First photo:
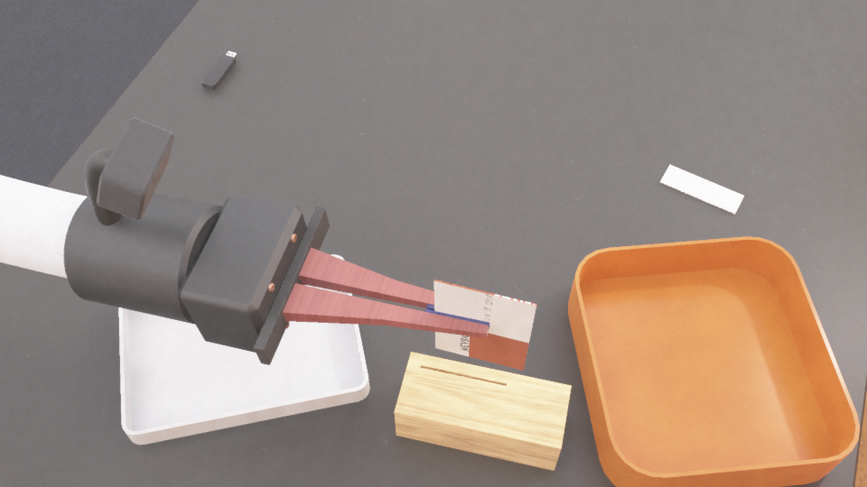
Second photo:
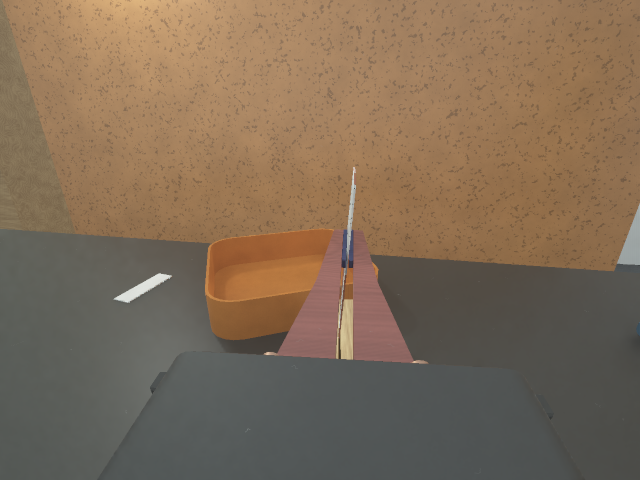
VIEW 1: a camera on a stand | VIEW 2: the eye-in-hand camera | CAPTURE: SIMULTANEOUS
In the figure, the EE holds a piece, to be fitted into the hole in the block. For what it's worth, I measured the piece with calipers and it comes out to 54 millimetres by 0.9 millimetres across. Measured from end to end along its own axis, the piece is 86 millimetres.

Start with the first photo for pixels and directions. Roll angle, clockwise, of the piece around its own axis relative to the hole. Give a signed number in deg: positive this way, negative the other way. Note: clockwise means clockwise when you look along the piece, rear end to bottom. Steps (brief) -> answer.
Across its bottom, its midline runs from (437, 348) to (521, 369)
Matched to the hole, that would run from (437, 349) to (521, 367)
So it's rolled about 3° clockwise
Answer: 3

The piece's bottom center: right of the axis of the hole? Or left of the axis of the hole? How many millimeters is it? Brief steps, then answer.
Bottom at (479, 358), hole at (463, 375)
Gap along the axis ≈ 27.1 mm
Pushed straight in, it lands at (477, 378)
Its miss has a component of 14.5 px right
Scale that way ≈ 1.61 px/mm
Offset = 14.5 / 1.61 = 9.0 mm
Answer: right, 9.0 mm

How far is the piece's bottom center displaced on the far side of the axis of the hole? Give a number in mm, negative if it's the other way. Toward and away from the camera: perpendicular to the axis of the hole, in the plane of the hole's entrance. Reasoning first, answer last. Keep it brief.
The first photo: bottom at (479, 358), hole at (463, 375)
The second photo: bottom at (340, 311), hole at (339, 355)
Let g be the gap along the axis, d the offset away from the first photo's camera, and s the offset to the right in the first photo
s ≈ 9.0 mm
In the first photo it looks 10.5 mm out along the axis: 0.44 g + 0.9 d - 0.02 s = 10.5
In the second photo it looks 26.4 mm out along the axis: 0.75 g - 0.1 d + 0.65 s = 26.4
Solving: g = 27.2 mm, d = -1.4 mm
Answer: -1.4

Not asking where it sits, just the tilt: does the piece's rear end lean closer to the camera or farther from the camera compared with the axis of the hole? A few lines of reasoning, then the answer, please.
If it were straight, the piece would be seen about 27° from end-on
It's seen about 23° from end-on
Its rear end leans 27 - 23 = 4° closer to the camera, so its bottom points farther from the camera
Answer: closer
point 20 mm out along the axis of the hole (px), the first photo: (464, 360)
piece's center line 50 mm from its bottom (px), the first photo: (482, 322)
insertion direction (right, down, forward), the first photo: [0.00, 0.56, 0.83]
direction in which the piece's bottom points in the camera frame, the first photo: [0.01, 0.50, 0.86]
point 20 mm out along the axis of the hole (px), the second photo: (340, 329)
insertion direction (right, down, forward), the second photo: [0.00, 0.93, 0.38]
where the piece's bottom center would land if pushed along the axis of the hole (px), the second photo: (339, 345)

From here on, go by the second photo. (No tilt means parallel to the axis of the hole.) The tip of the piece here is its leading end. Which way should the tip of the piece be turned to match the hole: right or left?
Right

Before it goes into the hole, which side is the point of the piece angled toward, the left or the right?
It's angled toward the left.
